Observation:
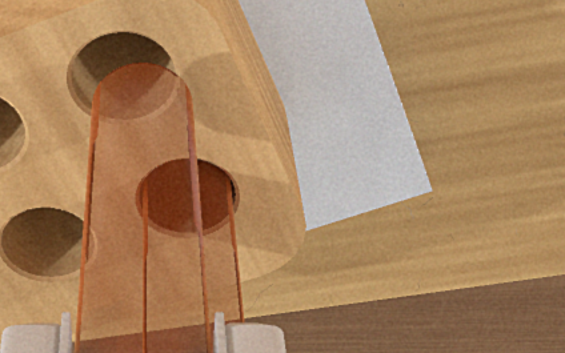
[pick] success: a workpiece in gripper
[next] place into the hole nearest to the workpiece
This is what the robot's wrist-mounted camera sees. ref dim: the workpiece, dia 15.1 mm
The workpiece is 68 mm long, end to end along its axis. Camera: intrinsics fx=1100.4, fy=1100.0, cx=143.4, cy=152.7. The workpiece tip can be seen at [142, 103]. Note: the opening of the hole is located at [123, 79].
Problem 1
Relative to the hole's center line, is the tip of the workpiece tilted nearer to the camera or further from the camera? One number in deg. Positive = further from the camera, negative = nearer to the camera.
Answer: 3
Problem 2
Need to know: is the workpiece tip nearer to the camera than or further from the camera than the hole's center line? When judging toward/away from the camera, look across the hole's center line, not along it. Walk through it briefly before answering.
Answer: Tip at [142, 103], hole at [123, 79]
Gap along the axis ≈ 7.5 mm
Pushed straight in, it lands at [142, 75]
Its miss has a component of 4.0 px nearer to the camera
Scale that way ≈ 5.38 px/mm
Offset = 4.0 / 5.38 = 0.7 mm
=> nearer
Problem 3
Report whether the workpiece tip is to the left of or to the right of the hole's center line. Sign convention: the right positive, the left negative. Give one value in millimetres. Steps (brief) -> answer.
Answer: Tip at [142, 103], hole at [123, 79]
Gap along the axis ≈ 7.5 mm
Pushed straight in, it lands at [142, 75]
Its miss has a component of 19.1 px to the right
Scale that way ≈ 6.43 px/mm
Offset = 19.1 / 6.43 = 3.0 mm
=> 3.0
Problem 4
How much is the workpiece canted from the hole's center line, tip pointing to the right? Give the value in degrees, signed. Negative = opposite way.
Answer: 0
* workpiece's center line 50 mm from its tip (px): [142, 335]
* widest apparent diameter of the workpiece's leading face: 90 px
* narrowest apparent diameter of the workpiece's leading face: 77 px
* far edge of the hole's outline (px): [123, 122]
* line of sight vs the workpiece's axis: 31 degrees
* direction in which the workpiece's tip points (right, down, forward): [0.00, -0.56, 0.83]
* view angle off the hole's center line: 34 degrees
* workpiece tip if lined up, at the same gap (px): [122, 107]
